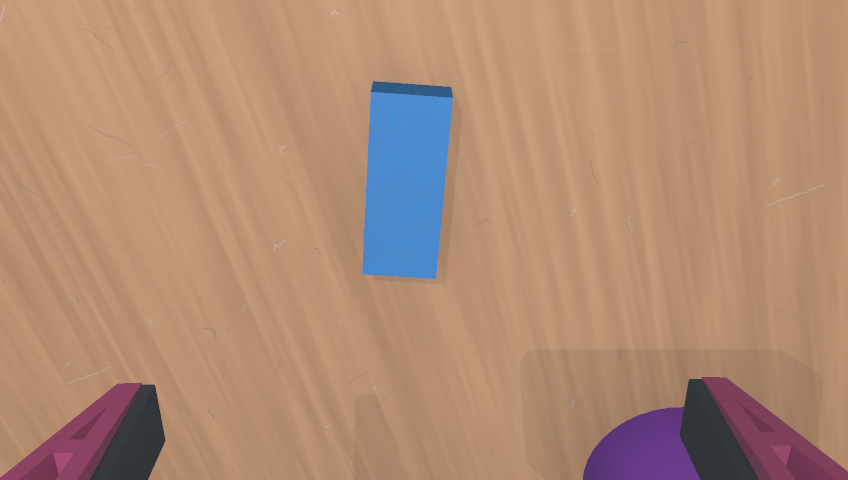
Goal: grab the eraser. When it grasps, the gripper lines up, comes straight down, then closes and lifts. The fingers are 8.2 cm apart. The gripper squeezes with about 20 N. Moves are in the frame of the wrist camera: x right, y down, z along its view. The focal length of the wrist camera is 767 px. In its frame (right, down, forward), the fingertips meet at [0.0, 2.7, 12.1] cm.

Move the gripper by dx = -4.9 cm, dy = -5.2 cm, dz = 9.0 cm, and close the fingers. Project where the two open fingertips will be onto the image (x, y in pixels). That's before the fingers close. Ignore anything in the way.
[94, 148] and [393, 146]

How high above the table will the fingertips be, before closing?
0.5 cm

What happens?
A finger hits the eraser on the way in.

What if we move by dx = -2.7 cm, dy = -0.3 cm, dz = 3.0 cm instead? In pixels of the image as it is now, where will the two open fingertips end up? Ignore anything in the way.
[78, 360] and [496, 356]
